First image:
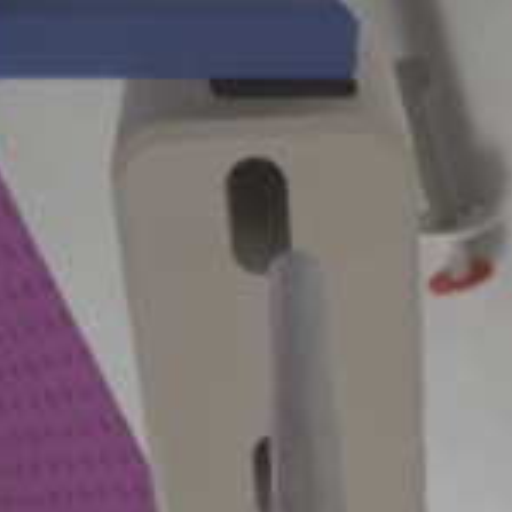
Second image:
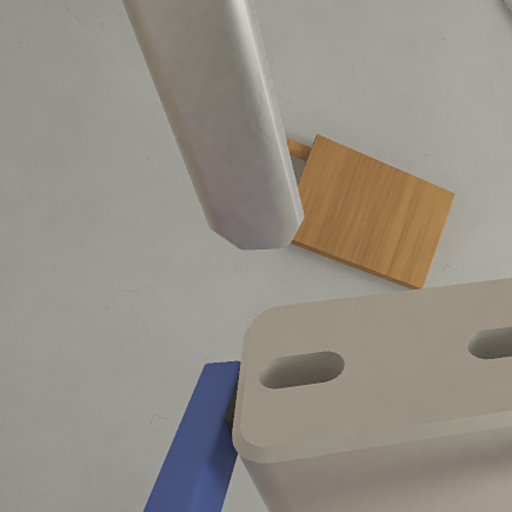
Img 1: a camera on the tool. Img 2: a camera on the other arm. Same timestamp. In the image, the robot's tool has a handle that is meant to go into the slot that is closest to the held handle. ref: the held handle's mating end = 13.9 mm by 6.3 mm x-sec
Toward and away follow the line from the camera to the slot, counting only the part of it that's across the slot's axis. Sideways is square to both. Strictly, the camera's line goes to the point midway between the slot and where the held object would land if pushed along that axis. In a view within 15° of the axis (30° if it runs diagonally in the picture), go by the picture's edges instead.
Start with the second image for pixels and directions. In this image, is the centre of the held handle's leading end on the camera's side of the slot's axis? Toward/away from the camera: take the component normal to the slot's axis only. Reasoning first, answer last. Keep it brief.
The second image: leading end at [263, 242], slot at [301, 369]
The first image: leading end at [293, 295], slot at [259, 217]
Let g be the gap along the axis, d the offset away from the second image's camera, and s the offset to the right in the second image
s ≈ 0.4 mm
In the second image it looks 20.5 mm out along the axis: 0.7 g + 0.71 d = 20.5
In the first image it looks 3.5 mm across the axis (right is positive): 0.96 d + 0.27 s = 3.5
Solving: g = 25.7 mm, d = 3.5 mm
So: No
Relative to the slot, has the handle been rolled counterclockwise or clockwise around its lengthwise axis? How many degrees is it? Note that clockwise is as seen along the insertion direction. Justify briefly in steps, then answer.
Across its leading end, its midline runs from [236, 243] to [291, 241]
Matched to the slot, that would run from [235, 245] to [291, 239]
So it's rolled about 6° clockwise
So: Clockwise, 6 degrees
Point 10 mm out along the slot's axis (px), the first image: [260, 247]
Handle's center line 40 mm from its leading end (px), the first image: [306, 467]
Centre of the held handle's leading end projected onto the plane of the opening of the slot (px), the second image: [299, 355]
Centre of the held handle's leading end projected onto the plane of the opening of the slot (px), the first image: [287, 212]
